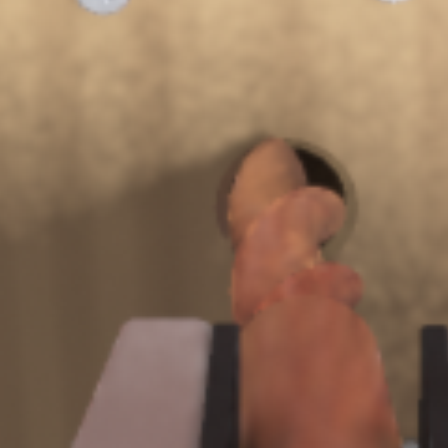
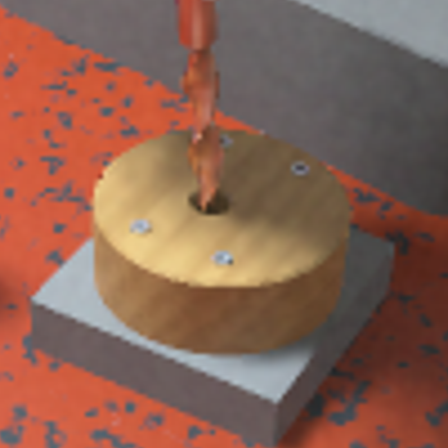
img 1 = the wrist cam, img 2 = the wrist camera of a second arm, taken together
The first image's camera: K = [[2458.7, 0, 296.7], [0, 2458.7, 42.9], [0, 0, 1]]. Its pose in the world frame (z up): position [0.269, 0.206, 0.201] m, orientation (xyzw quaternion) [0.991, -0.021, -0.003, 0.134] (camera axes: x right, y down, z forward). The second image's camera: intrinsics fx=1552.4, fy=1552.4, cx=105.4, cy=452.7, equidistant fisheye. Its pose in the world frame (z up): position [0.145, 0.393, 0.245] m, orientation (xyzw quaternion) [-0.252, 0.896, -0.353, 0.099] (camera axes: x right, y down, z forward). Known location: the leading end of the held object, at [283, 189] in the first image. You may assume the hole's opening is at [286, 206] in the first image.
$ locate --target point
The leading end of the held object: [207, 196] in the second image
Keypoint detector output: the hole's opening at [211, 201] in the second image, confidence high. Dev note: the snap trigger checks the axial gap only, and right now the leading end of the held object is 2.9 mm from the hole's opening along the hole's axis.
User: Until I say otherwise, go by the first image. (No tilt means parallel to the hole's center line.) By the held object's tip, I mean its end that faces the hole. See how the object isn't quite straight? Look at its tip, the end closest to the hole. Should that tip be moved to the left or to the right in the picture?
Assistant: Right
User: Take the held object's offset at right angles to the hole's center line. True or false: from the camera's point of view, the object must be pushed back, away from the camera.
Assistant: True
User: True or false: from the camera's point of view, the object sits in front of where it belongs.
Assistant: True
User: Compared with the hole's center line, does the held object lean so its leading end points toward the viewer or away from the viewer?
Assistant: away
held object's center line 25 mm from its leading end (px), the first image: [295, 280]
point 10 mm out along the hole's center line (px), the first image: [286, 255]
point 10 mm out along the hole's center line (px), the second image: [213, 164]
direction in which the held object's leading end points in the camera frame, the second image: [0.09, 0.62, 0.78]
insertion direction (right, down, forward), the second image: [0.00, 0.68, 0.73]
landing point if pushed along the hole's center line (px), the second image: [206, 206]
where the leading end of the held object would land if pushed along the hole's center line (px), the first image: [283, 176]
